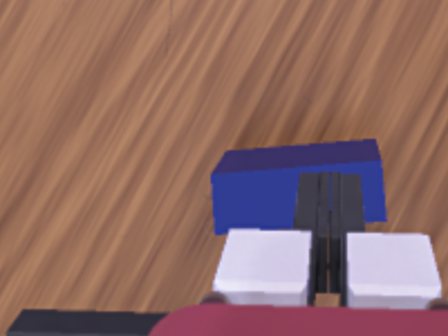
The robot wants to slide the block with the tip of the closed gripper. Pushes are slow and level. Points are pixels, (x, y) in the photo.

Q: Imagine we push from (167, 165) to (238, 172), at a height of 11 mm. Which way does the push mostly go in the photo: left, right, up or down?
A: right

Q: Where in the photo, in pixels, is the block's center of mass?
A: (300, 183)

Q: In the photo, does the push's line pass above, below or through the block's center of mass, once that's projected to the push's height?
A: Through it

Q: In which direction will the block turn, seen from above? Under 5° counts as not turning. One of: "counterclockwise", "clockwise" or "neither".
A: neither
